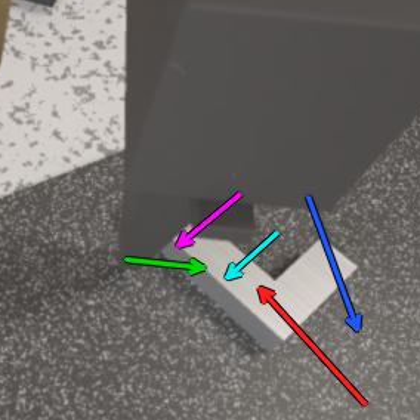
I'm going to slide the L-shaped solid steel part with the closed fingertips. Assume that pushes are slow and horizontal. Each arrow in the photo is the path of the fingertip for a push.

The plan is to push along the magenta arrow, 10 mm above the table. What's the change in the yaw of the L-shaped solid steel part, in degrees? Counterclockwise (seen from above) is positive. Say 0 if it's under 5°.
25
